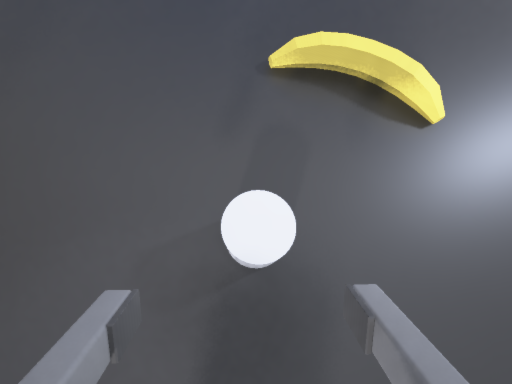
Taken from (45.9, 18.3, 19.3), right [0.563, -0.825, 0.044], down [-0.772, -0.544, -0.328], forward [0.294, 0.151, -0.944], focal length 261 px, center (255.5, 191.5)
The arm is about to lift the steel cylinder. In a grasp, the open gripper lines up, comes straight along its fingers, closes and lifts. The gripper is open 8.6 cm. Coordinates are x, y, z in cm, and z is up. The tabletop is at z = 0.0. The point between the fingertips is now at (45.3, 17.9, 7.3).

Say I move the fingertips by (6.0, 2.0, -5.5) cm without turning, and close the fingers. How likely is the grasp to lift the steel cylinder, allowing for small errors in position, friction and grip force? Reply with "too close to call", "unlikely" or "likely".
too close to call

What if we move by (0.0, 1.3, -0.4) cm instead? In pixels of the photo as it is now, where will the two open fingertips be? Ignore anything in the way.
(122, 286) and (315, 281)

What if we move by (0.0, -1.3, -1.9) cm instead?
(175, 317) and (352, 312)

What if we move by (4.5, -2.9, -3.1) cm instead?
(255, 260) and (404, 257)

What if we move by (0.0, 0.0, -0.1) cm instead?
(141, 304) and (342, 299)
